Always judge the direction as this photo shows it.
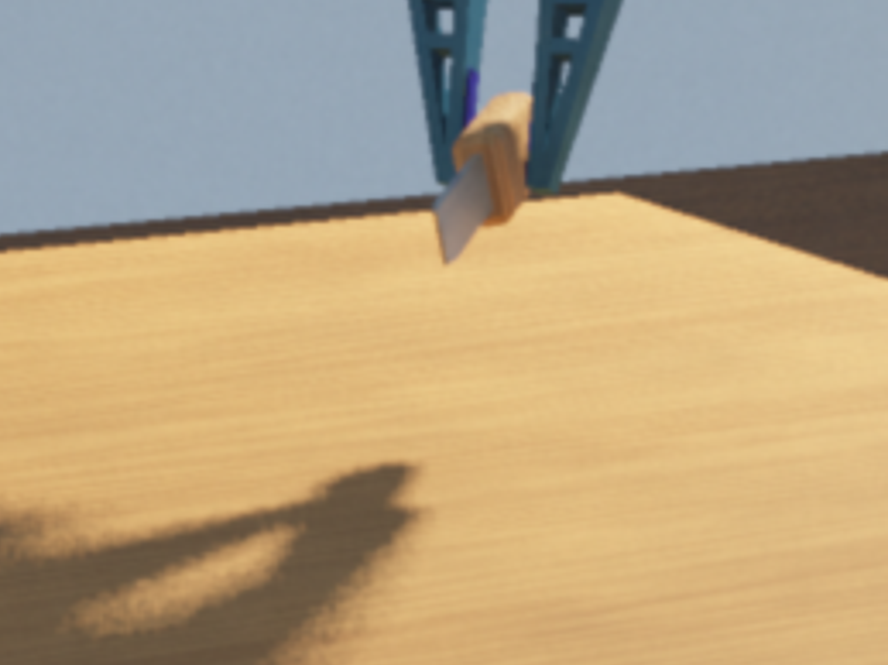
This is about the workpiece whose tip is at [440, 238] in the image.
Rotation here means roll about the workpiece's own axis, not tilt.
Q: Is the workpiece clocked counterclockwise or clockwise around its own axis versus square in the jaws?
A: Counterclockwise
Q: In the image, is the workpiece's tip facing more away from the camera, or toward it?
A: Toward
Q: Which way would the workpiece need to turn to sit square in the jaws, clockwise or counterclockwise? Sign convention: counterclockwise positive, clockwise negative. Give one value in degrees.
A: -12.2
